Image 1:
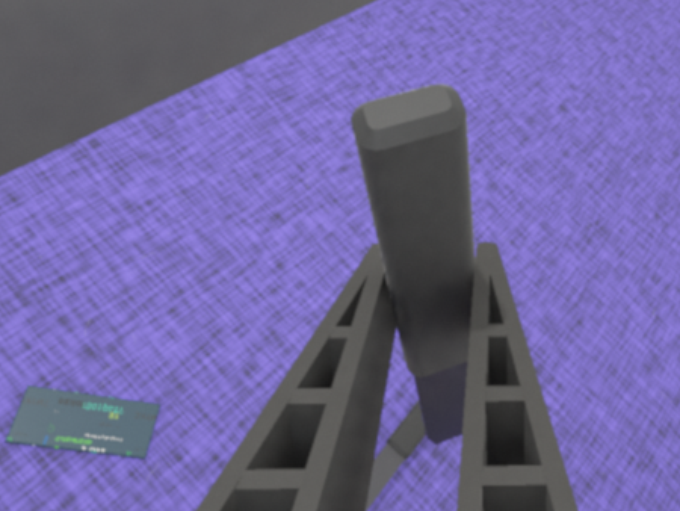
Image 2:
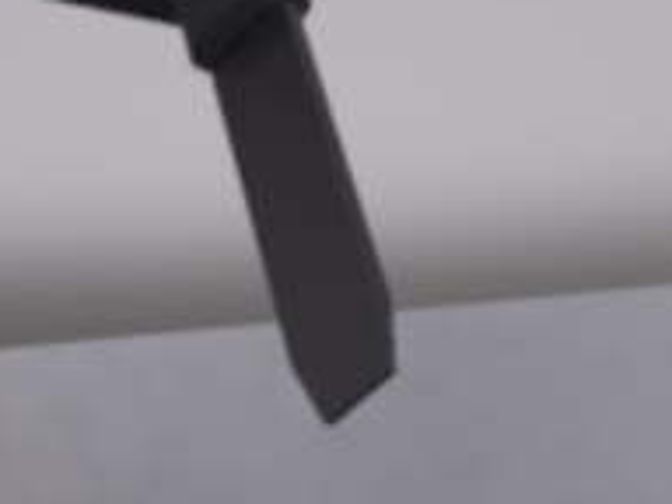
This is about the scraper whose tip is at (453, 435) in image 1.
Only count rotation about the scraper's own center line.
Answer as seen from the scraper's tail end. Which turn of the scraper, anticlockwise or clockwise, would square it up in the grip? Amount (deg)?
20° clockwise
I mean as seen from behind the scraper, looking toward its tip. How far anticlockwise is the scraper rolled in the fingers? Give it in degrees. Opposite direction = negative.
20
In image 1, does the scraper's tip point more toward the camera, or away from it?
away
